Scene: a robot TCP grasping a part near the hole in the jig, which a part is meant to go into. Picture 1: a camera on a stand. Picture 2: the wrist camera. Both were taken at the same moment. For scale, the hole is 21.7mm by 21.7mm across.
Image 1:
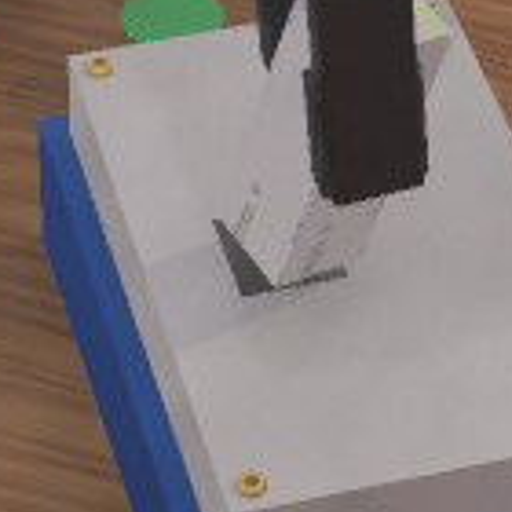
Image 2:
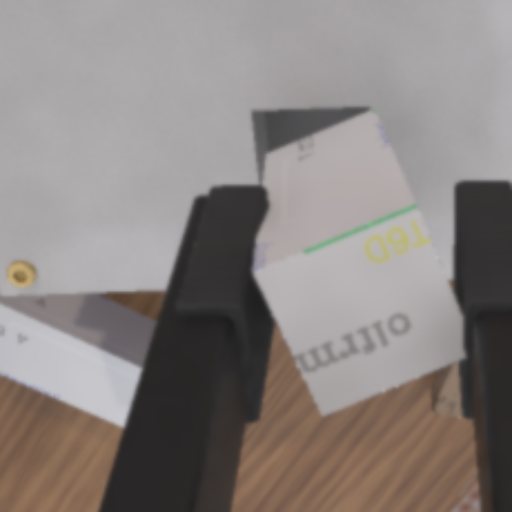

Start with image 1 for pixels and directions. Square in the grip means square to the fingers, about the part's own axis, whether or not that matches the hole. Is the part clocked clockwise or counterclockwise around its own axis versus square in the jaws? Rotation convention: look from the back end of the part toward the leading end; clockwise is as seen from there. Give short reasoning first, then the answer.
Across its leading end, its midline runs from (258, 199) to (318, 273)
Square in the fingers, that would run from (274, 196) to (301, 276)
So it's rolled about 21° counterclockwise
Final answer: counterclockwise
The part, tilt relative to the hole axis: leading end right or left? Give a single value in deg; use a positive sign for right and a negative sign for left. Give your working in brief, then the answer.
Leading end at (288, 236)
10 mm back along its center line: (301, 201)
If it were straight, that would be at (289, 199)
The difference has a component of 12.4 px right
At about 5.22 px/mm, that's 12.4 / 5.22 = 2.4 mm
Its back end leans asin(2.4 / 10) = 14° that way, so its leading end points left
Final answer: -14
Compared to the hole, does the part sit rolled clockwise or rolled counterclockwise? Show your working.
Across its leading end, its midline runs from (258, 199) to (318, 273)
Matched to the hole, that would run from (274, 196) to (302, 276)
So it's rolled about 20° counterclockwise
Final answer: counterclockwise
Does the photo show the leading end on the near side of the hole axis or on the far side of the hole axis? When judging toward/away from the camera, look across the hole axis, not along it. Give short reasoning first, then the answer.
Image 1: leading end at (288, 236), hole at (279, 248)
Image 2: leading end at (342, 183), hole at (314, 162)
Let g be the gap along the axis, d the offset away from image 1's camera, and s the offset to the right in image 1
s ≈ 1.5 mm
In image 1 it looks 2.4 mm out along the axis: 0.69 g + 0.72 d = 2.4
In image 2 it looks 5.4 mm across the axis (right is positive): -0.99 d + 0.15 s = 5.4
Solving: g = 8.9 mm, d = -5.2 mm
Final answer: near side
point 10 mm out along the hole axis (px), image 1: (281, 212)
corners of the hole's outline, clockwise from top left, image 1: (212, 220), (317, 200), (348, 276), (241, 297)
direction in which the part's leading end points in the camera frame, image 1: [-0.24, 0.68, 0.69]
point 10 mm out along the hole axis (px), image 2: (312, 186)
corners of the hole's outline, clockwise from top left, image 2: (250, 110), (370, 106), (374, 210), (262, 214)
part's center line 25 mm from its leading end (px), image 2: (350, 223)
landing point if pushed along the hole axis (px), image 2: (343, 161)
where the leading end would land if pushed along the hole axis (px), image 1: (287, 267)
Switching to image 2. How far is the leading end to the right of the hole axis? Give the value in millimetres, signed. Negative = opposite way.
5.4
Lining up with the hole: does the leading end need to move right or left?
left
